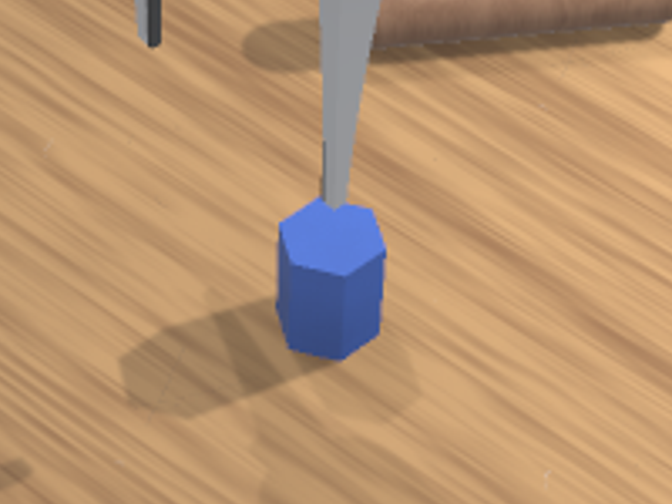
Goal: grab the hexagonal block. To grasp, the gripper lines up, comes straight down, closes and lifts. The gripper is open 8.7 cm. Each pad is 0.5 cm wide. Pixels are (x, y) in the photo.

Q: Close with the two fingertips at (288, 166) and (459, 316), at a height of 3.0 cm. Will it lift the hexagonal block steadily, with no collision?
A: No.
